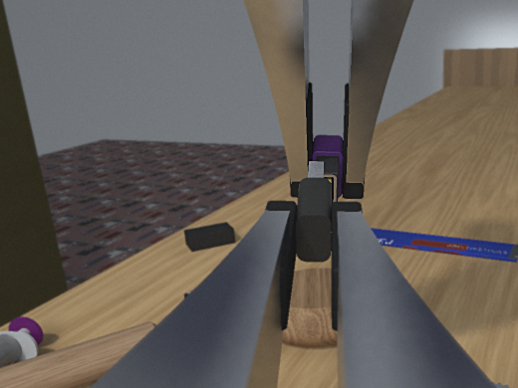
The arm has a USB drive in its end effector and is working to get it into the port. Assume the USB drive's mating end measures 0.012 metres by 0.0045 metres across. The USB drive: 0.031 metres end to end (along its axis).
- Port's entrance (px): (326,193)
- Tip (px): (316,178)
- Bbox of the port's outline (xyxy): [319, 176, 333, 209]
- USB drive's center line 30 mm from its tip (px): (313,236)
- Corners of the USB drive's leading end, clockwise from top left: (308,160), (324,161), (323,195), (309,195)
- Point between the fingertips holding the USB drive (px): (314,226)
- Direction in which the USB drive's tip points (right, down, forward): [-0.01, -0.58, 0.82]
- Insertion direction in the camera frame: [0.00, -0.54, 0.84]
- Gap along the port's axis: 12 mm
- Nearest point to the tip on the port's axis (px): (325,211)
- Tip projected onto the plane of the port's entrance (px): (317,161)

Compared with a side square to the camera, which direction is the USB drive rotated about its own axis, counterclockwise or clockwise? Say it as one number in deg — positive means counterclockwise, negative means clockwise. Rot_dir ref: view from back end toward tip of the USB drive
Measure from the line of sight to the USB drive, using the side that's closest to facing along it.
2

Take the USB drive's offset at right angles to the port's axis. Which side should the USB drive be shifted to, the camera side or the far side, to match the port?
The far side, 11 mm.

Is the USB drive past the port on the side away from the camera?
No

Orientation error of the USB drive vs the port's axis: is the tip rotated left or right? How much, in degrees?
Left, 1°

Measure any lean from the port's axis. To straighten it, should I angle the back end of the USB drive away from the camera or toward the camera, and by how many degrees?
Toward the camera, 3 degrees

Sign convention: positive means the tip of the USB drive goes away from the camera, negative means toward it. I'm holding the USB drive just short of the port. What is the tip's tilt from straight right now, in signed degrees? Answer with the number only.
-3

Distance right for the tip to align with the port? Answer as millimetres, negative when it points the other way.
3

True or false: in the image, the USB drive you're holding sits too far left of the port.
True
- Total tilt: 3°
